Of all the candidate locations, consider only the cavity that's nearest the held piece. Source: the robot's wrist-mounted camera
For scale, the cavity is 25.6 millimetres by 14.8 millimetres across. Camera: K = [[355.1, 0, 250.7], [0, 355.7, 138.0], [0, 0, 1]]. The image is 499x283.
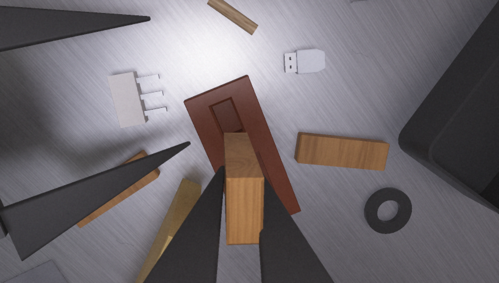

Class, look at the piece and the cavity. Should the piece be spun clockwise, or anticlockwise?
anticlockwise
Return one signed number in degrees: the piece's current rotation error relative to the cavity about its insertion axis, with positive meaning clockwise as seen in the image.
23
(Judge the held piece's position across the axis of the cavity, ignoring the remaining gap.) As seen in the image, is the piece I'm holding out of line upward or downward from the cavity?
downward
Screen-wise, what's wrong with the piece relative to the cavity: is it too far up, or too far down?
It's too far down on the screen.
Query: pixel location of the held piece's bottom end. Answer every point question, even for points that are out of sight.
(235, 153)
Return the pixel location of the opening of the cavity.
(227, 119)
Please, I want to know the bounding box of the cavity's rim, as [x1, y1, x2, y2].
[211, 99, 243, 139]
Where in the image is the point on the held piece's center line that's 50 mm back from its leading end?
(240, 187)
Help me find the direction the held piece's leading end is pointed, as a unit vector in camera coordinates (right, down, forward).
[-0.09, -0.21, 0.97]
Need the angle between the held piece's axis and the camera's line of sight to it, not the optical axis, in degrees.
15°
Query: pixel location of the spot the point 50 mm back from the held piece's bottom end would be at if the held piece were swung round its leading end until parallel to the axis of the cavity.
(243, 188)
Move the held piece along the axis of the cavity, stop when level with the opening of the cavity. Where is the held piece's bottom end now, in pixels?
(228, 124)
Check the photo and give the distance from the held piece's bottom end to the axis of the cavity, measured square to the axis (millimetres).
3.7 mm
